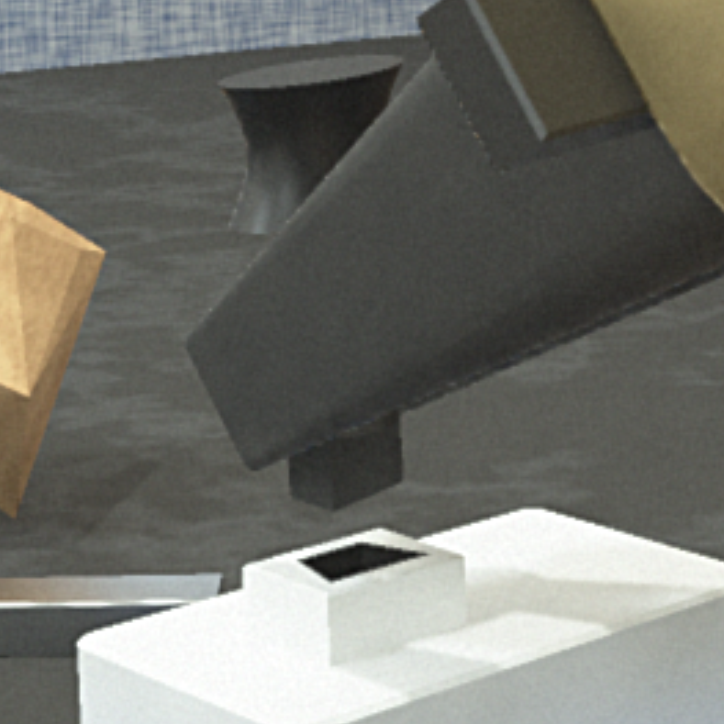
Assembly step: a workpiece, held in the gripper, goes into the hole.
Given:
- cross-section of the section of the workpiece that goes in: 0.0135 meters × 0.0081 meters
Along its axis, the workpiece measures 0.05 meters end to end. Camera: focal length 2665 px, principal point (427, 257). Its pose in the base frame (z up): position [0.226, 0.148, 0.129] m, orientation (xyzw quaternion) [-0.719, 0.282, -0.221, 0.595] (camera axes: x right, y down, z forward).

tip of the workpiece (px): (341, 493)
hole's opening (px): (354, 559)
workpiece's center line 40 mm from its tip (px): (318, 155)
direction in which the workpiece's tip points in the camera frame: [0.06, 0.98, 0.20]
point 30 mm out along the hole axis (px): (348, 309)
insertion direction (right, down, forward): [0.02, 0.98, 0.19]
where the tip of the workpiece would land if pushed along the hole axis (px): (343, 560)
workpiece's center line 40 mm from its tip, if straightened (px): (333, 154)

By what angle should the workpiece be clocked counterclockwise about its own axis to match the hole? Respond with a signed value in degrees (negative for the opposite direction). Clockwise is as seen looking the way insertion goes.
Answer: -12

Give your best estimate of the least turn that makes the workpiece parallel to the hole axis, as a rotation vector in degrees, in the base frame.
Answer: [2, 2, 0]

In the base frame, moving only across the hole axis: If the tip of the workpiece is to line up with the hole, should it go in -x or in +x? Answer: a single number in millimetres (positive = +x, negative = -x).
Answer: 1

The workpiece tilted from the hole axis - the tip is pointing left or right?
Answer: right

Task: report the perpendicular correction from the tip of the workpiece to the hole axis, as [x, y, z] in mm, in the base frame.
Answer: [1.2, -0.7, 0.0]

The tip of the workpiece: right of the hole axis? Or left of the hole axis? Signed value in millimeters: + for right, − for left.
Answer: -1

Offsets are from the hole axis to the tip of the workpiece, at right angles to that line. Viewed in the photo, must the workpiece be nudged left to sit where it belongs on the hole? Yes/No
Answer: No
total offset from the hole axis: 1 mm
